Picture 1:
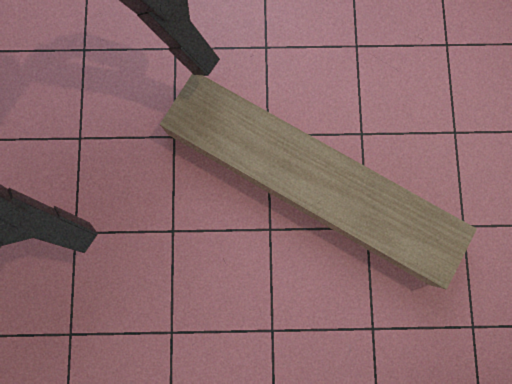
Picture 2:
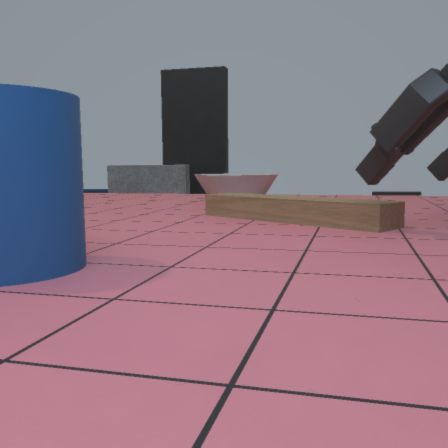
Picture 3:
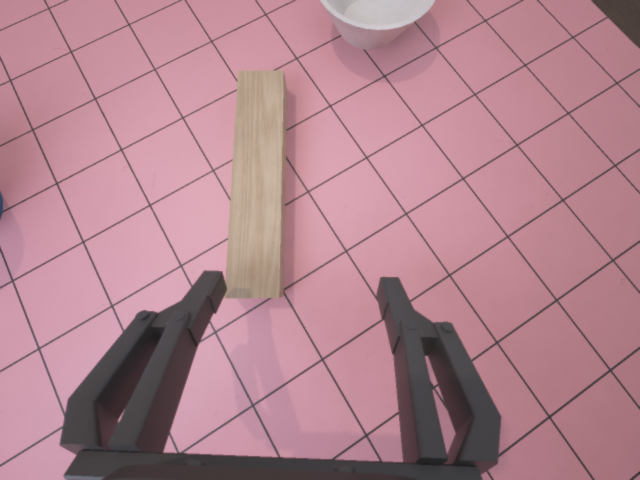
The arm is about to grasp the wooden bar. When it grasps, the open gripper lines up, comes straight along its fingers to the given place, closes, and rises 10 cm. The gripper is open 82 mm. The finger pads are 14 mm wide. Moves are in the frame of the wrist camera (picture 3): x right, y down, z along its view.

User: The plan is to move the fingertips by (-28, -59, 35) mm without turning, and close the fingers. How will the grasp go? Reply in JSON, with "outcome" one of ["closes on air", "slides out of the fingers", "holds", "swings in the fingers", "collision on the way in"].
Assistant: {"outcome": "holds"}

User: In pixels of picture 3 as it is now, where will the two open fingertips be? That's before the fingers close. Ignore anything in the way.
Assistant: (204, 185) and (324, 189)
